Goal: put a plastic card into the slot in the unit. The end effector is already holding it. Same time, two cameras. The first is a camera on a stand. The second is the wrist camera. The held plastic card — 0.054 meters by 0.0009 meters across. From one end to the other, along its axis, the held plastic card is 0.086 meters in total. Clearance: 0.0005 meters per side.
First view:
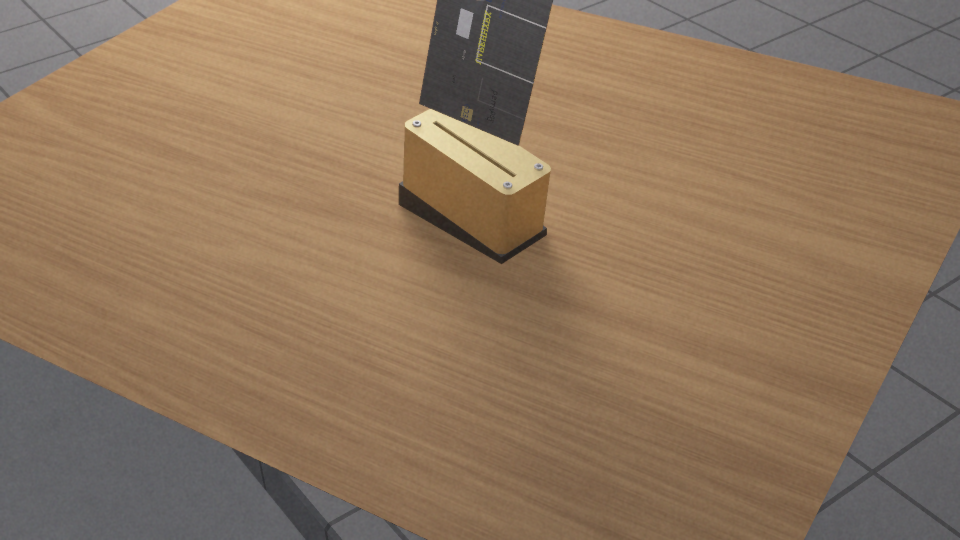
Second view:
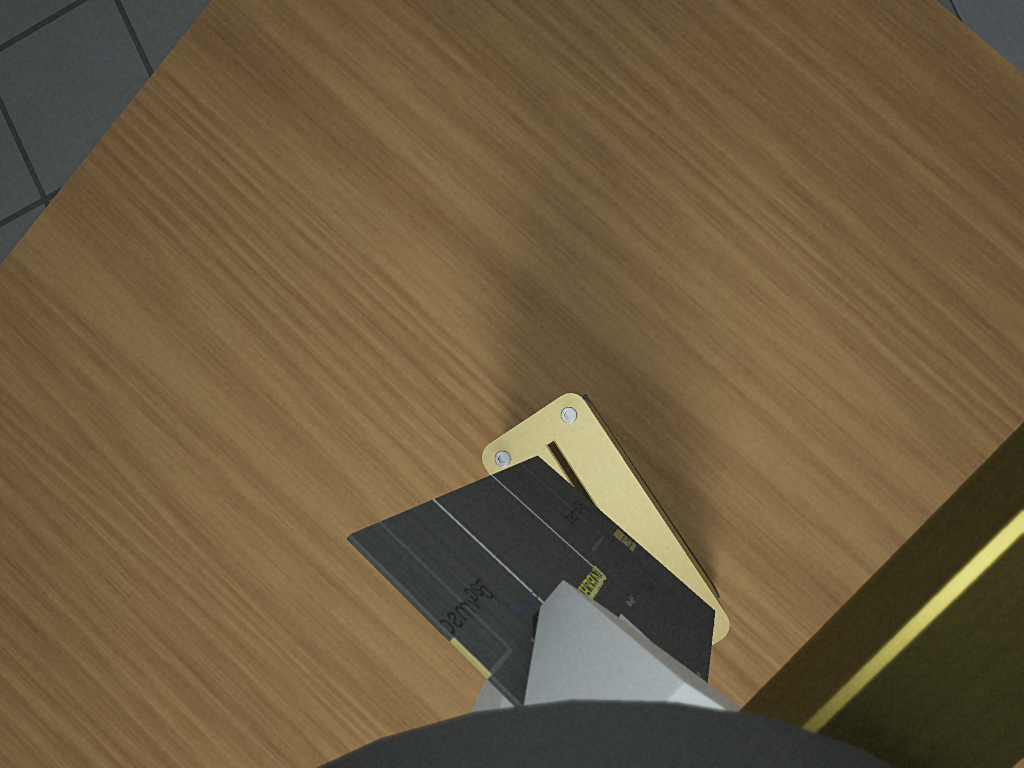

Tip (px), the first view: (468, 124)
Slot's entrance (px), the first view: (473, 148)
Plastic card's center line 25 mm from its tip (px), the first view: (477, 77)
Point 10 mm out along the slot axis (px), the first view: (475, 131)
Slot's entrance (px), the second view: (607, 531)
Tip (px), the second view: (622, 531)
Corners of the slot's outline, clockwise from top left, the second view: (547, 445), (554, 441), (670, 621), (663, 625)
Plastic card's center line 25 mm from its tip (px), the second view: (601, 558)
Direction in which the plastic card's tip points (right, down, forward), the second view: [0.32, -0.02, 0.95]
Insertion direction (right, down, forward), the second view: [0.18, 0.08, 0.98]
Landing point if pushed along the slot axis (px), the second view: (623, 522)
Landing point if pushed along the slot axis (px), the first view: (466, 152)
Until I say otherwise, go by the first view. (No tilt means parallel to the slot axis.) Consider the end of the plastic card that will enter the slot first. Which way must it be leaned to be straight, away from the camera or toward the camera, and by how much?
Away from the camera, 7°
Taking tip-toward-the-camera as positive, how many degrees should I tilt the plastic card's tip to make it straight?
-7 degrees
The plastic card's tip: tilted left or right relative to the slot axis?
Left
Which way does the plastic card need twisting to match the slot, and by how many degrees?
Clockwise, 17°
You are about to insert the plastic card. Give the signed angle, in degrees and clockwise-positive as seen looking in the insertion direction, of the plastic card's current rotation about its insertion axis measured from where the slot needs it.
-17°
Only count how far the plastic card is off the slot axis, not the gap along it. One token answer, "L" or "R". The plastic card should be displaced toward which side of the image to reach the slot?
R
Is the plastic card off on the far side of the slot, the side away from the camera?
No
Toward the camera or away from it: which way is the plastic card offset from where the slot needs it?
Toward
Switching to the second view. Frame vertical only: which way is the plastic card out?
Toward the top
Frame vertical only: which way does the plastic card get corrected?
Toward the bottom
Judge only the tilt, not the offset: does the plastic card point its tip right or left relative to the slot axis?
Right
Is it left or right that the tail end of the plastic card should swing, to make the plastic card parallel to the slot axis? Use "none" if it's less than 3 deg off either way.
Right
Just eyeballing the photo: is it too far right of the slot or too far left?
It's too far right.
